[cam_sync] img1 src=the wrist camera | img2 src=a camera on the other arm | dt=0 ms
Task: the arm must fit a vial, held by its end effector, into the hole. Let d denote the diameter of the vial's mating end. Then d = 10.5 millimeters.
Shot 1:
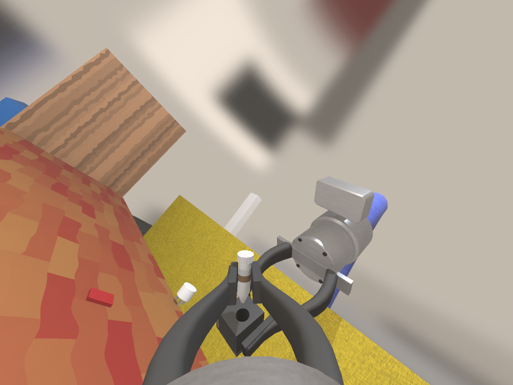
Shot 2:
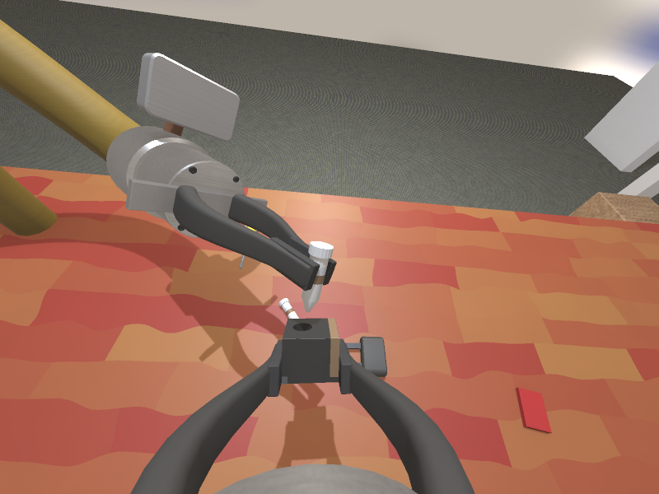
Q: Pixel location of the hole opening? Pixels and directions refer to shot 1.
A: (242, 314)

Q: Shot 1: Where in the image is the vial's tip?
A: (242, 302)

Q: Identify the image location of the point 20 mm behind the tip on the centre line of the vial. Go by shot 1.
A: (244, 279)

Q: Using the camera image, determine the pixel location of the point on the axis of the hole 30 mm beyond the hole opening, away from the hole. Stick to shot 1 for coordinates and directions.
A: (242, 287)

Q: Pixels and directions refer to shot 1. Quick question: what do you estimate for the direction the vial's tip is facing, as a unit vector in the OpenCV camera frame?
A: [-0.07, 0.99, 0.11]

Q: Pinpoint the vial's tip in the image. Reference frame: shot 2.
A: (307, 311)

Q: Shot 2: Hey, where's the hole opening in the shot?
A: (302, 326)

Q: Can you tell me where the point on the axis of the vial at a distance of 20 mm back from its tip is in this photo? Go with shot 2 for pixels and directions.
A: (314, 280)

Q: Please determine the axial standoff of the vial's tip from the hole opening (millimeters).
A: 10.4

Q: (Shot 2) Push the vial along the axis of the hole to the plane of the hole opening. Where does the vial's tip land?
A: (307, 328)

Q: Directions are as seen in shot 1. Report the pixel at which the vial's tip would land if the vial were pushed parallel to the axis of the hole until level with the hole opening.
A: (242, 310)

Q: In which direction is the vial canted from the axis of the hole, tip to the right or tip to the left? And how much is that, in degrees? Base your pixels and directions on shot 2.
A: 10° left

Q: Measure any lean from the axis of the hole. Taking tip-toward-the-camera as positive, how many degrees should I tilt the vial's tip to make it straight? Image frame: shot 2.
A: 12 degrees

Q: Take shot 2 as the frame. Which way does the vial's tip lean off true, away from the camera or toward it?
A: Away
